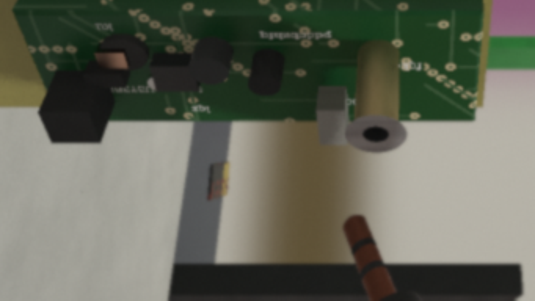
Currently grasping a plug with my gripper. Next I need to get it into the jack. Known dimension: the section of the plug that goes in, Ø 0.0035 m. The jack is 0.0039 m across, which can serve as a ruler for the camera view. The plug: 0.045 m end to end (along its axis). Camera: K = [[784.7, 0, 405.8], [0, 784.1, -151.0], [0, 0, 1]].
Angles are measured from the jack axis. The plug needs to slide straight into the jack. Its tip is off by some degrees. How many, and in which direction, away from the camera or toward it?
6 degrees, away from the camera.

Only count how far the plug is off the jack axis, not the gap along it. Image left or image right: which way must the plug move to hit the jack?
Image right

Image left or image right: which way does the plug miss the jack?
Image left

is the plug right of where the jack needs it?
no

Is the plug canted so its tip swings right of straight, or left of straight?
Left

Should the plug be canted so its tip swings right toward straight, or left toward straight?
Right

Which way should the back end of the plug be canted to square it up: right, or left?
It should be canted left.

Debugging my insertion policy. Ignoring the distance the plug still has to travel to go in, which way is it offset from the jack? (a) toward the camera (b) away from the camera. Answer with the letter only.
b
